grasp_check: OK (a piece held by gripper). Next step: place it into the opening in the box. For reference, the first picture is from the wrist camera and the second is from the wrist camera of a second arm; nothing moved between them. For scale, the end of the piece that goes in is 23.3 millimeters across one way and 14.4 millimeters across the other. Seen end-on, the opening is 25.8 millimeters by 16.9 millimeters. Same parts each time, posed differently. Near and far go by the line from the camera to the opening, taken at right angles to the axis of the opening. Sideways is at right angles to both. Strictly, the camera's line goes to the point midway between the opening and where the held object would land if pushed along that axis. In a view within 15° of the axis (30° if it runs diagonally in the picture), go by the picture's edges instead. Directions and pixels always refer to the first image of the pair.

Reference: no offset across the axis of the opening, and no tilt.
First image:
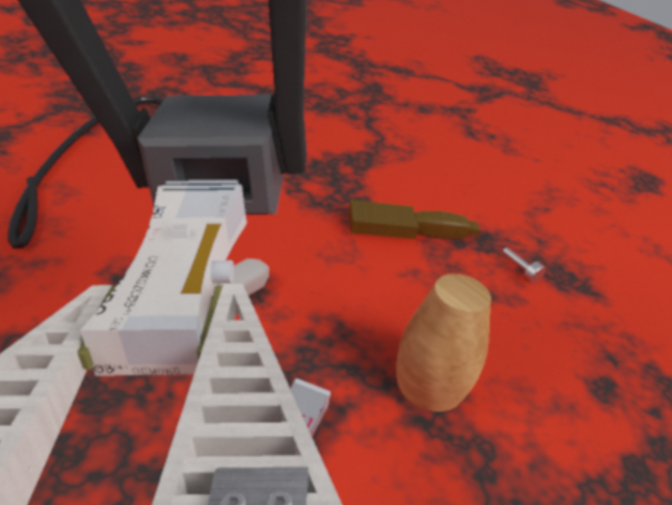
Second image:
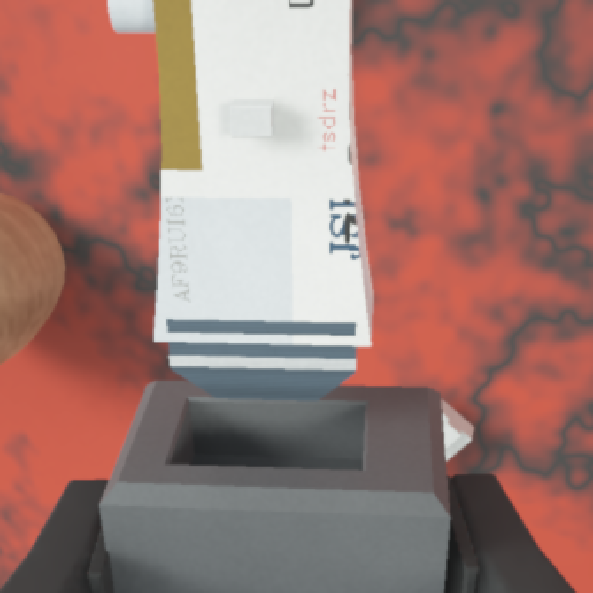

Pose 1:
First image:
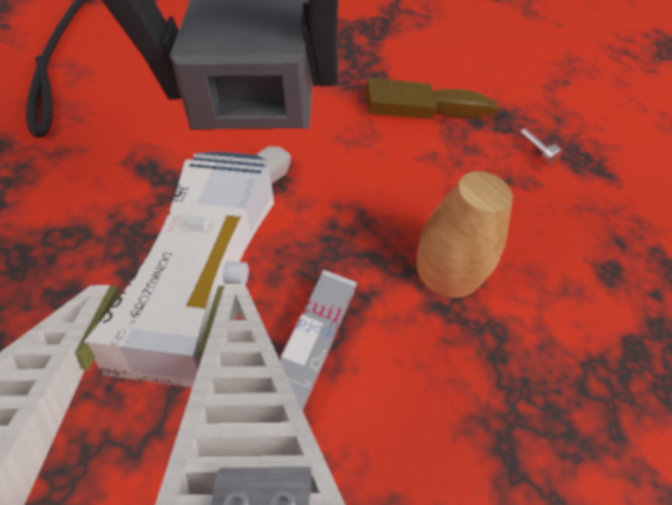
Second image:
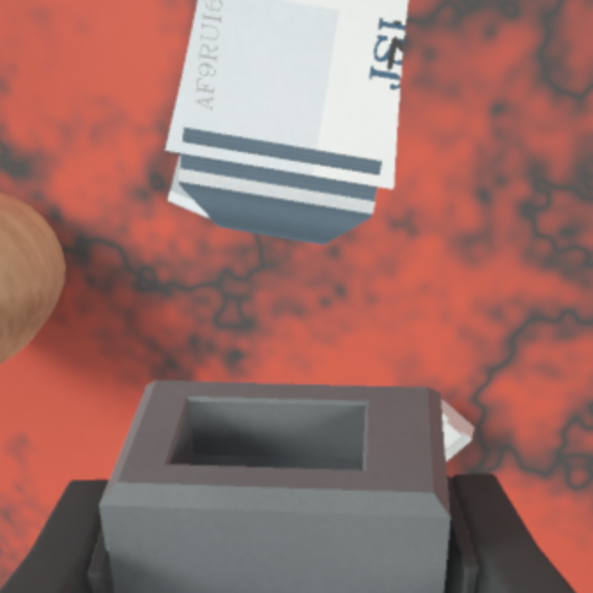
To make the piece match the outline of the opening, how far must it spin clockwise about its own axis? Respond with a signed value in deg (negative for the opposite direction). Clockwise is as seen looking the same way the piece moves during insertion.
0
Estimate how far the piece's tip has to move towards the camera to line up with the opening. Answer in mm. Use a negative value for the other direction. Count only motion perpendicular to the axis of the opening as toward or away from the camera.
6.3
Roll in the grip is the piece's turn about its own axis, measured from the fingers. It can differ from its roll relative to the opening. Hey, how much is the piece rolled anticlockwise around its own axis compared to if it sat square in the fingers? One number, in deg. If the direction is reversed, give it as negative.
0
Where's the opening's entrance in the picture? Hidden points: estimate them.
(247, 97)

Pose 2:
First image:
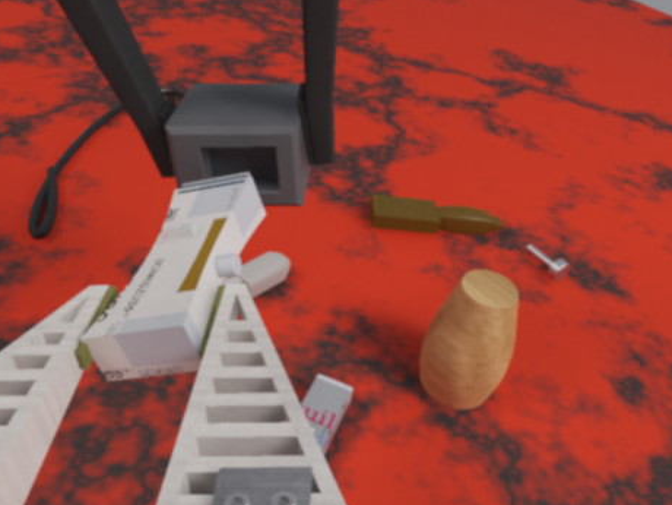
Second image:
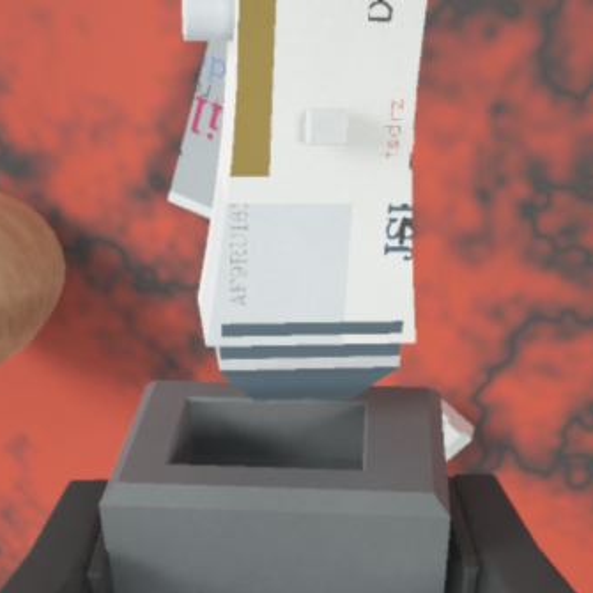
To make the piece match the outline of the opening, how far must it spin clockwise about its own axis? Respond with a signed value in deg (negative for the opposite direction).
13
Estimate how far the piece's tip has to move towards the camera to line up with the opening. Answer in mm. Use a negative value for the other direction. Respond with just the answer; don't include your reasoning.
4.9
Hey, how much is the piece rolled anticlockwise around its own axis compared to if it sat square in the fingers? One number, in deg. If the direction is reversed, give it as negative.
13
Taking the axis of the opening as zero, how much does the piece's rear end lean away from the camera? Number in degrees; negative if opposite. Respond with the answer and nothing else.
3
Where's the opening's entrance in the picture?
(240, 170)

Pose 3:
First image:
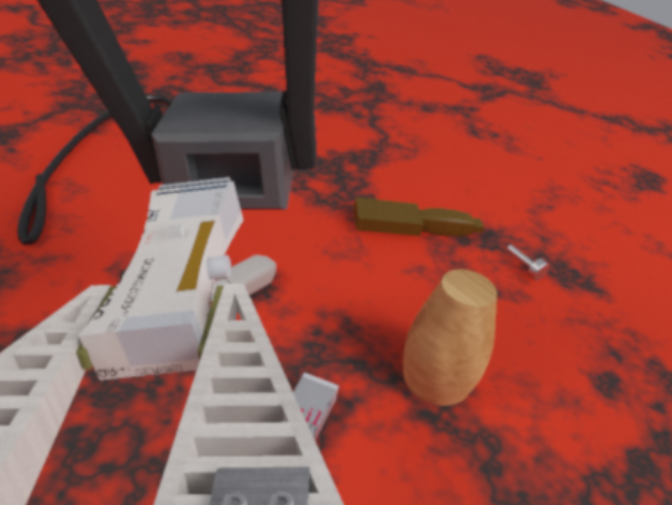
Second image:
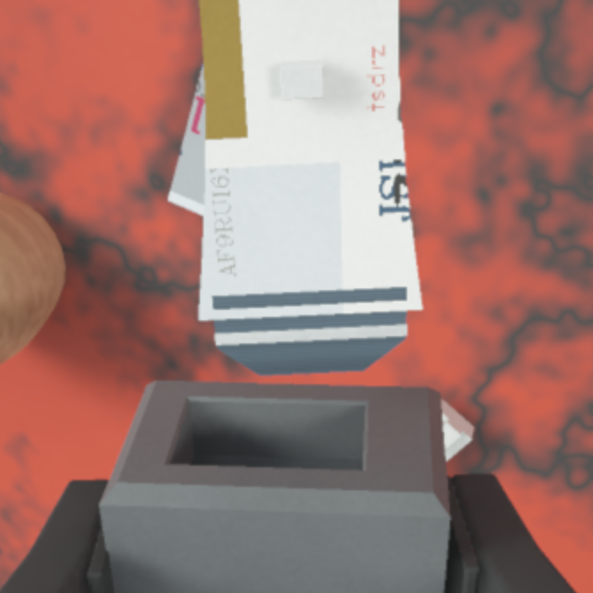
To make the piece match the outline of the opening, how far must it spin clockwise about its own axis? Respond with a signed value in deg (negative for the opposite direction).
6
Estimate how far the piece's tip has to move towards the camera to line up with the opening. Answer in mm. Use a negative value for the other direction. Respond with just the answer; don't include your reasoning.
2.4
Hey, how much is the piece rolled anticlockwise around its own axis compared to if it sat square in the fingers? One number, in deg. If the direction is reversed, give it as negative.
6
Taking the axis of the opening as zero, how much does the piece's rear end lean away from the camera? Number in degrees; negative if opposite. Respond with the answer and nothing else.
-1
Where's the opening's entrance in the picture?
(225, 176)

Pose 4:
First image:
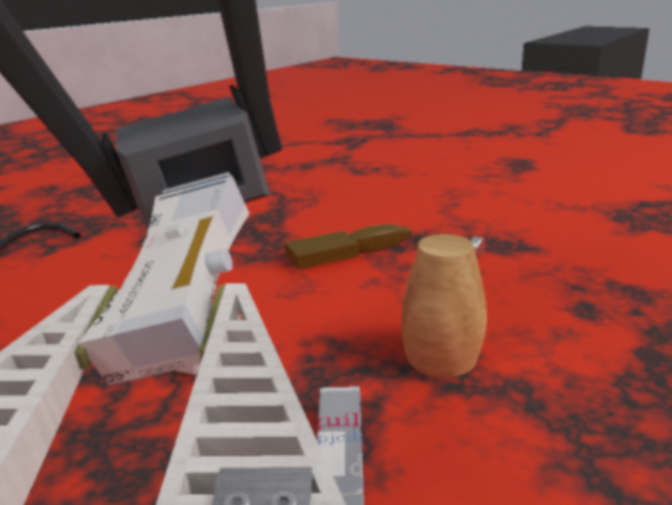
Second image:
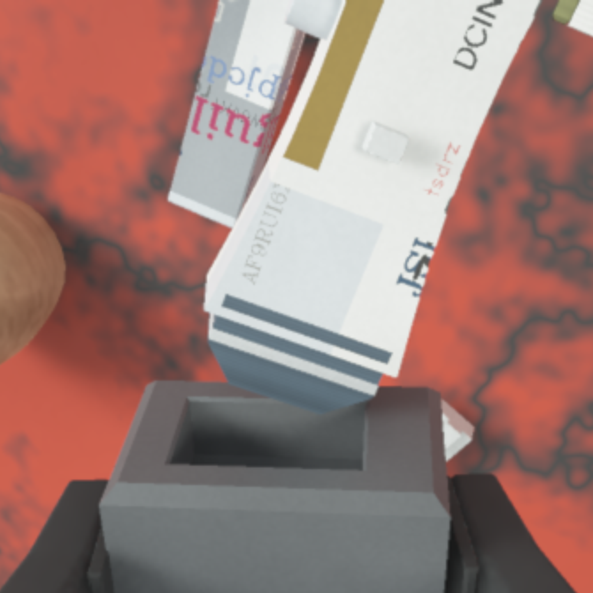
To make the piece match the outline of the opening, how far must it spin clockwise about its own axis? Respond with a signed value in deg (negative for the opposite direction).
6
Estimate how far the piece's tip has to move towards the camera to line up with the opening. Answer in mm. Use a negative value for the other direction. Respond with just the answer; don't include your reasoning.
5.1
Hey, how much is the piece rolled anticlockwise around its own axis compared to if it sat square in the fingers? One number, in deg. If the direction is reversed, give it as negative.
16
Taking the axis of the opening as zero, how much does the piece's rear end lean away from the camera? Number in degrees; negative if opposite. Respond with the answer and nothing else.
6
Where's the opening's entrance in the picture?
(202, 174)
